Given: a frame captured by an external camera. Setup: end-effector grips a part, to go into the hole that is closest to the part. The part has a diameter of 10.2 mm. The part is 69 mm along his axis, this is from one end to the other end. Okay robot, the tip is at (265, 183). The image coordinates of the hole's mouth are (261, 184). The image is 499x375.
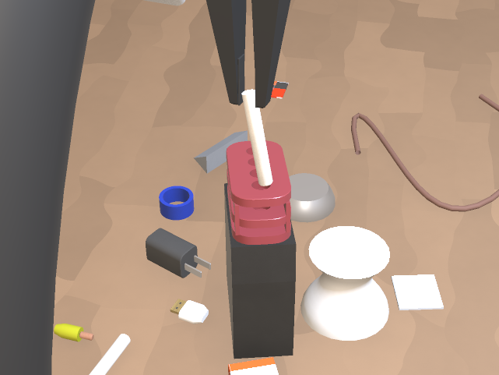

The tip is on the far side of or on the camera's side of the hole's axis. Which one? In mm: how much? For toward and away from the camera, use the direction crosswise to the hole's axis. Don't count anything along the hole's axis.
camera's side, 1 mm
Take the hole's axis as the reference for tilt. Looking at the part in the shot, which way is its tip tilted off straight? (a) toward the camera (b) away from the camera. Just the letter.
a
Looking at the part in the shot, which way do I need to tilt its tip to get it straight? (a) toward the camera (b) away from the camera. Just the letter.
b
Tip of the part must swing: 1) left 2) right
1
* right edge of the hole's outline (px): (270, 184)
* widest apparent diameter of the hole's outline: 19 px
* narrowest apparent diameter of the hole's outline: 9 px
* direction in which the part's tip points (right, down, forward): [0.18, 0.88, 0.44]
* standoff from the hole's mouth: 2 mm
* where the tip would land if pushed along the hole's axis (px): (265, 185)
